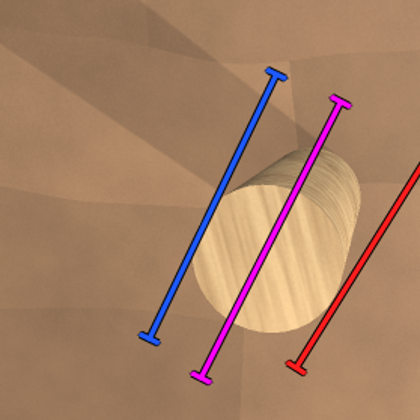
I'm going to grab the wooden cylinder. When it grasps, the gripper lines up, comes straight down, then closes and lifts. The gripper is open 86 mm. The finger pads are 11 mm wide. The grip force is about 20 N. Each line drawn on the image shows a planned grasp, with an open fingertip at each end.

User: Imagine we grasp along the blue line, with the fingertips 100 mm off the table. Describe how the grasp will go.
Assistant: It slips out as the fingers close.
